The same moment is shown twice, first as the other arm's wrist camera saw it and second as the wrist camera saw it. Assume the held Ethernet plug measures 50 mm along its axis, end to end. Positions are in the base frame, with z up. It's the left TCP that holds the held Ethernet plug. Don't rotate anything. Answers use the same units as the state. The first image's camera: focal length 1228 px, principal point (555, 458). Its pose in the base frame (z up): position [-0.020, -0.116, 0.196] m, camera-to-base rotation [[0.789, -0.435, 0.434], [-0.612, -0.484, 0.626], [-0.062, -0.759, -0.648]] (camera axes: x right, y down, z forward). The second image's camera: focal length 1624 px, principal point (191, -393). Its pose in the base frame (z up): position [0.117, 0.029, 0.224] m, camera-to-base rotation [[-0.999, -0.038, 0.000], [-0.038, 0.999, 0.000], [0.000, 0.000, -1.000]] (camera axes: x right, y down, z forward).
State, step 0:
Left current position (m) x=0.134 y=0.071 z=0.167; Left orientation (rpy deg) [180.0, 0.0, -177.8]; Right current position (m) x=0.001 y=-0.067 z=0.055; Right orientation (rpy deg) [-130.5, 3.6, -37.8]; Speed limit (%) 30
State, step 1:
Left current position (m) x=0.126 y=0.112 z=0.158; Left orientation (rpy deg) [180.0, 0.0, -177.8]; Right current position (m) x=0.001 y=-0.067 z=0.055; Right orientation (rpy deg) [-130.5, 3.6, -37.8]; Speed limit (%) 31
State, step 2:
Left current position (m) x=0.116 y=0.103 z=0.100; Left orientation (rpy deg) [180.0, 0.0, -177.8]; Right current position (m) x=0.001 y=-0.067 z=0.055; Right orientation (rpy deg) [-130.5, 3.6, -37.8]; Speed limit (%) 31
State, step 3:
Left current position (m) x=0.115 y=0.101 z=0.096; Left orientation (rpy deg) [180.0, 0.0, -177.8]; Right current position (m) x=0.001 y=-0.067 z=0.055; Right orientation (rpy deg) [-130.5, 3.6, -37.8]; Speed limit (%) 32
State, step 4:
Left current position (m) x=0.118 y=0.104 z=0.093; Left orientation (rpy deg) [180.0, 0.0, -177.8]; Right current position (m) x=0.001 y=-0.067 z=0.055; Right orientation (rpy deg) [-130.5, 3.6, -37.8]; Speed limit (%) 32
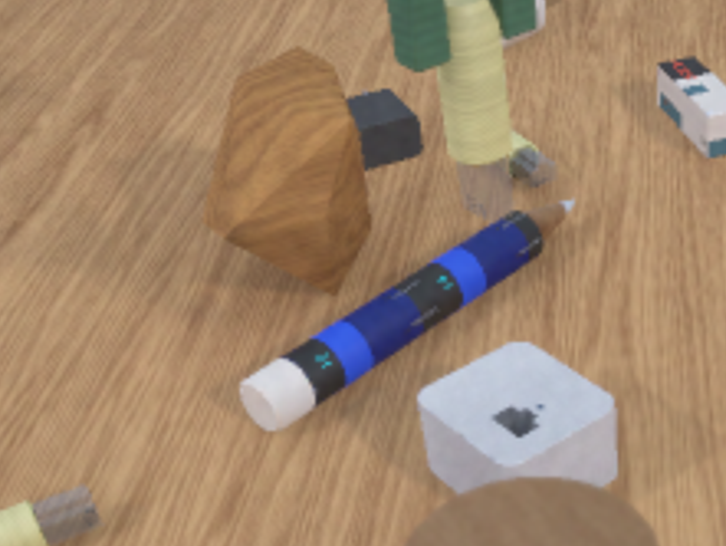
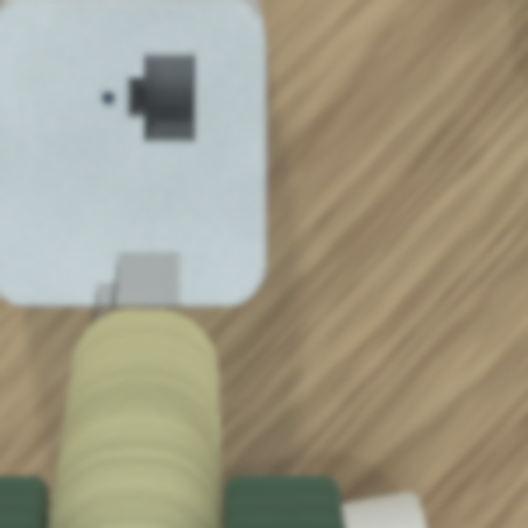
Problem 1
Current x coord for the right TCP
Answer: 0.001
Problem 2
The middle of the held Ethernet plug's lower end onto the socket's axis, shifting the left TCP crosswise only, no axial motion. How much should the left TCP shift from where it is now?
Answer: x=-0.001 y=-0.004 z=0.000
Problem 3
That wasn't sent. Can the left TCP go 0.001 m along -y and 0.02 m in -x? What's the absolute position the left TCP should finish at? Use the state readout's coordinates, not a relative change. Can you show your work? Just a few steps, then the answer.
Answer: Now at x=0.118 y=0.104 z=0.093
Move by x=-0.020 y=-0.001 z=0.000
x: 0.118 - 0.020 = 0.098
y: 0.104 - 0.001 = 0.103
z: 0.093 + 0.000 = 0.093
=> x=0.098 y=0.103 z=0.093
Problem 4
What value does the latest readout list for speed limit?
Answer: 32%
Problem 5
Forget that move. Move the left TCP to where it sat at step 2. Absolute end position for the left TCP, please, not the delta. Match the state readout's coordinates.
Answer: x=0.116 y=0.103 z=0.100
